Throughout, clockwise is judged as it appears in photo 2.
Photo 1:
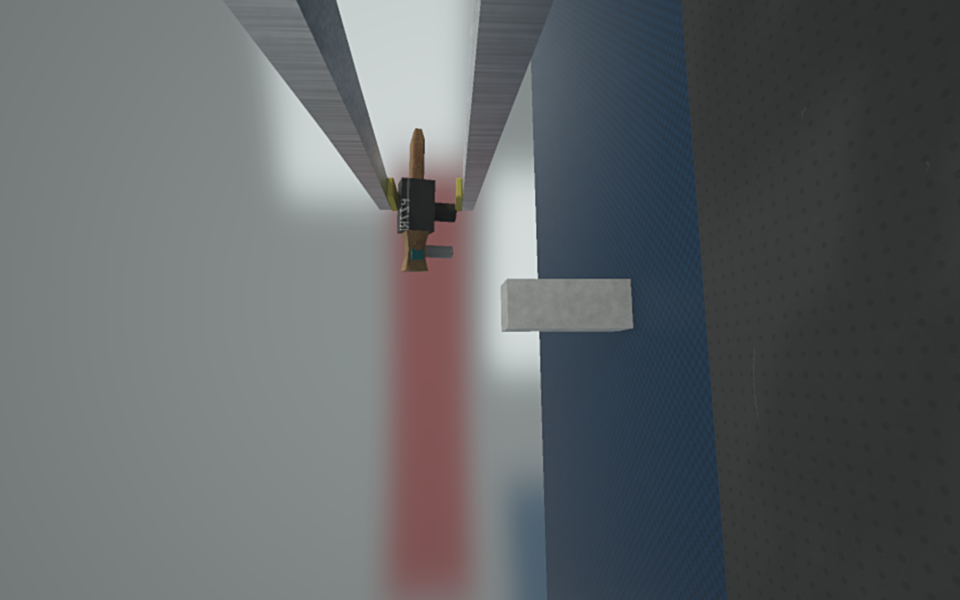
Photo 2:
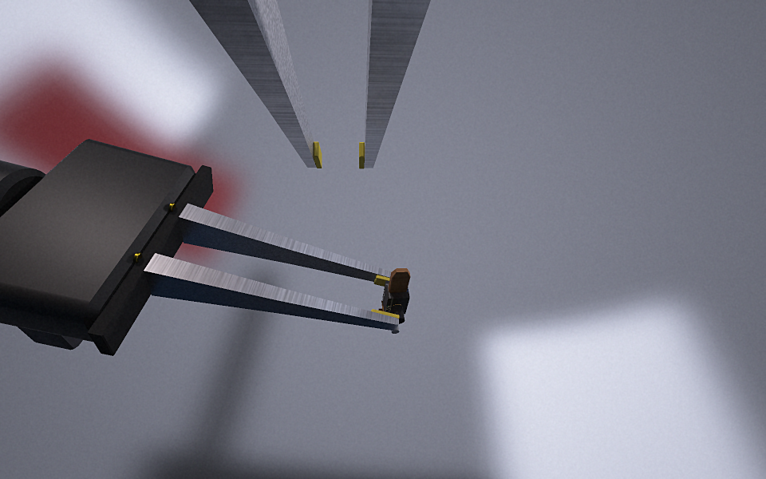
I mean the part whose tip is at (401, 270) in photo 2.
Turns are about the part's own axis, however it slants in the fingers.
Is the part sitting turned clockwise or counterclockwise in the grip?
Counterclockwise
